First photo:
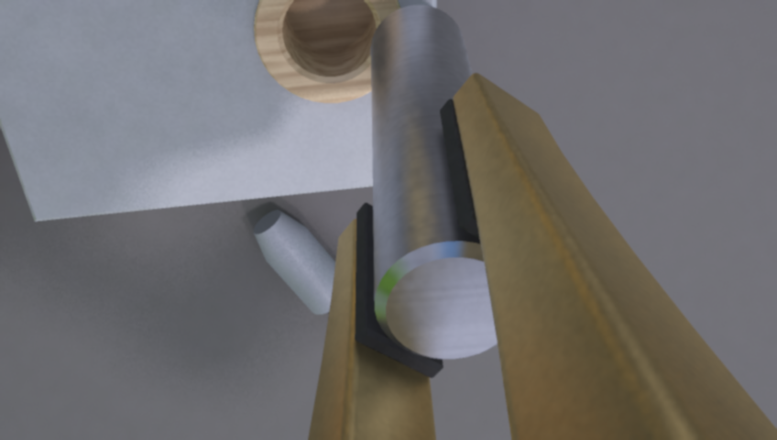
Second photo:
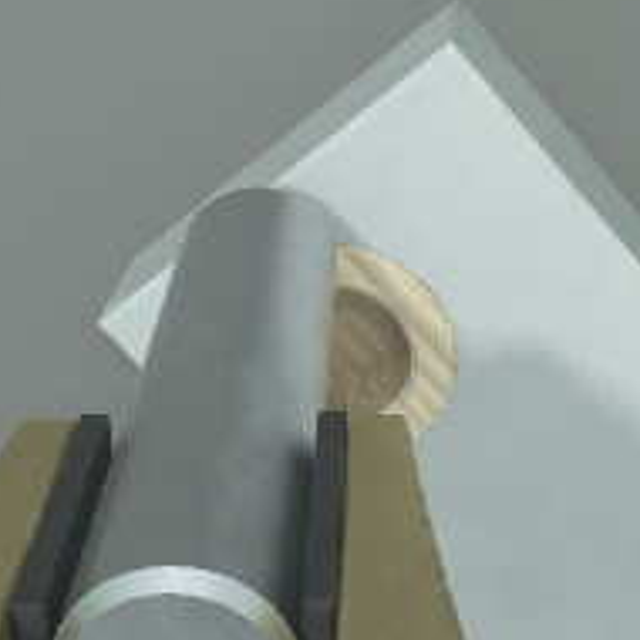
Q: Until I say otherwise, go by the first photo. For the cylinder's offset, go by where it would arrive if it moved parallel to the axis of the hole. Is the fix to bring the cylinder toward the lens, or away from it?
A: Toward the lens, 3.8 mm.
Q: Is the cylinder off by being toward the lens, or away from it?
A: Away from the lens, 3.8 mm.
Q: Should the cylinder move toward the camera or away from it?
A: toward
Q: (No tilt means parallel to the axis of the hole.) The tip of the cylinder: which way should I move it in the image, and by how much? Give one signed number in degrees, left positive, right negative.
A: 3°
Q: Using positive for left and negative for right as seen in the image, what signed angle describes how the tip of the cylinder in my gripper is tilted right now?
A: -3°
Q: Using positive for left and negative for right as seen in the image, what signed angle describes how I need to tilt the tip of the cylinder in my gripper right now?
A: 3°
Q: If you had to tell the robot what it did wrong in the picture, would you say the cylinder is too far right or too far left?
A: I'd say it's too far right.
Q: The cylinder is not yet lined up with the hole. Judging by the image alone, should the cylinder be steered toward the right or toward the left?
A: Toward the left
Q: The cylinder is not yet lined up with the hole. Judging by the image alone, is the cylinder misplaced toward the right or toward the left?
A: Toward the right
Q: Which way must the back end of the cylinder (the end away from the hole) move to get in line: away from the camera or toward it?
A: Toward it
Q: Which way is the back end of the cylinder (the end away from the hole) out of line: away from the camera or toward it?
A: Away from the camera
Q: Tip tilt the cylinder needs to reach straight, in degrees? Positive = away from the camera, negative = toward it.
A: +3°
